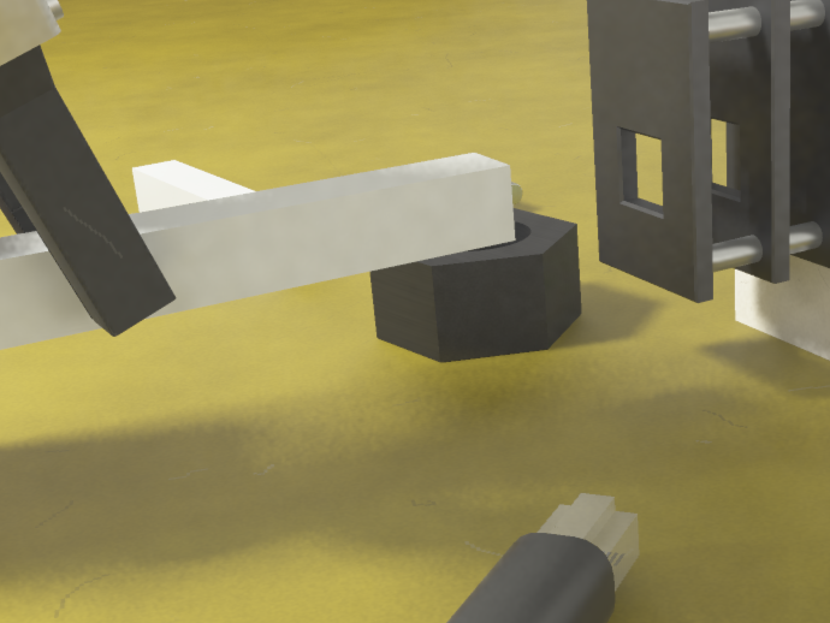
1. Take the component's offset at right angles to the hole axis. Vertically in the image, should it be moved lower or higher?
Lower
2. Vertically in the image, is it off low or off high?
High
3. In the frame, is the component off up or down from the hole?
up
